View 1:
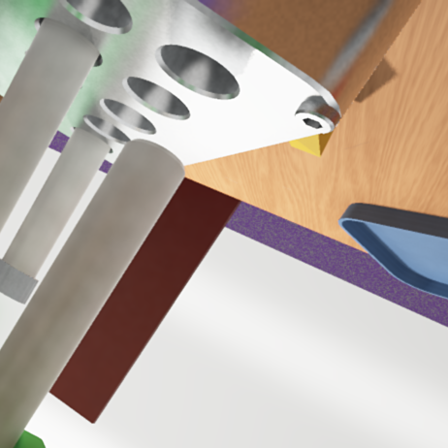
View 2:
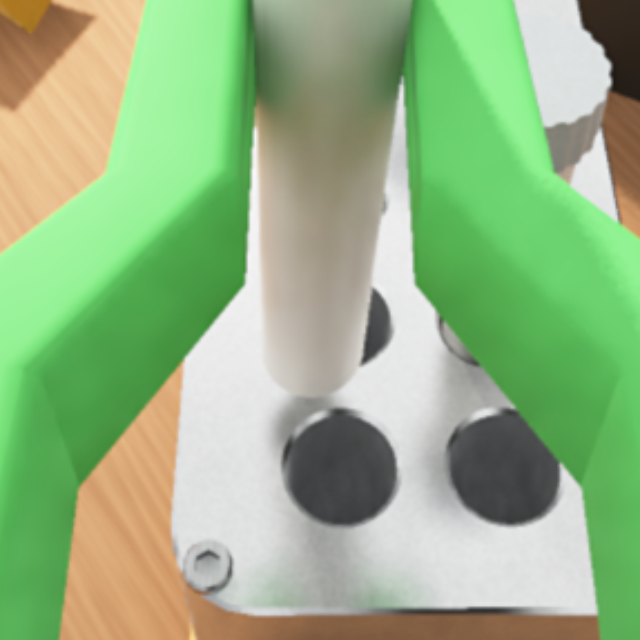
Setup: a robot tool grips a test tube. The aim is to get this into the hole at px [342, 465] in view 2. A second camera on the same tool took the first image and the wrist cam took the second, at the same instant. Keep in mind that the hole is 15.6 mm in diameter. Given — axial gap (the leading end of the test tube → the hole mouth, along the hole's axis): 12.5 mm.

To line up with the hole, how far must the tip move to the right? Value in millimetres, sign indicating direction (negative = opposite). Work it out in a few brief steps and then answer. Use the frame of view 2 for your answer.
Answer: Tip at x=311, y=350, hole at x=342, y=465
Gap along the axis ≈ 12.5 mm
Pushed straight in, it lands at x=312, y=391
Its miss has a component of 29.4 px to the left
Scale that way ≈ 7.02 px/mm
Offset = 29.4 / 7.02 = 4.2 mm
So: 4.2
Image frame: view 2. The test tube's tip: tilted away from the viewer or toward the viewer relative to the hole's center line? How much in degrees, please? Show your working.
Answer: Tip at x=311, y=350
50 mm back along its center line: x=322, y=170
If it were straight, that would be at x=306, y=131
The difference has a component of 37.8 px toward the viewer
At about 7.49 px/mm, that's 37.8 / 7.49 = 5.0 mm
Its rear end leans asin(5.0 / 50) = 6° that way, so its tip points away from the viewer
So: away, 6°
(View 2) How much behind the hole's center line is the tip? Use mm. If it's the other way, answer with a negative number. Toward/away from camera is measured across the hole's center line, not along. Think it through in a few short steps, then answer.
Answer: View 2: tip at x=311, y=350, hole at x=342, y=465
View 1: tip at x=157, y=156, hole at x=196, y=73
Let g be the gap along the axis, d the offset away from view 2's camera, and s the offset to the right in view 2
s ≈ -4.2 mm
In view 2 it looks 14.9 mm out along the axis: 0.39 g + 0.92 d + 0.03 s = 14.9
In view 1 it looks 15.7 mm out along the axis: 0.94 g + 0.34 d - 0.07 s = 15.7
Solving: g = 12.4 mm, d = 11.1 mm
So: 11.1
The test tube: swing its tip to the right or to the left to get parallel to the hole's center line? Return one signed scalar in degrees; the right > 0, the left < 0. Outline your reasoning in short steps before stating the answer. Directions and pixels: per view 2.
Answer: Tip at x=311, y=350
50 mm back along its center line: x=322, y=170
If it were straight, that would be at x=306, y=131
The difference has a component of 15.7 px to the right
At about 9.22 px/mm, that's 15.7 / 9.22 = 1.7 mm
Its rear end leans asin(1.7 / 50) = 2° that way, so its tip points to the left
So: 2
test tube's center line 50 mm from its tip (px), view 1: x=29, y=361
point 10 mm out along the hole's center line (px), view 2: x=342, y=435
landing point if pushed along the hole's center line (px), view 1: x=192, y=98
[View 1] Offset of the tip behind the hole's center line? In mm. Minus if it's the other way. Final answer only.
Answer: 11.7
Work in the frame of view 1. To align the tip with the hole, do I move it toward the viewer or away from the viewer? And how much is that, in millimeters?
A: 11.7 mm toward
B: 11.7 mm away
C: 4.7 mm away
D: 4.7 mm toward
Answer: A
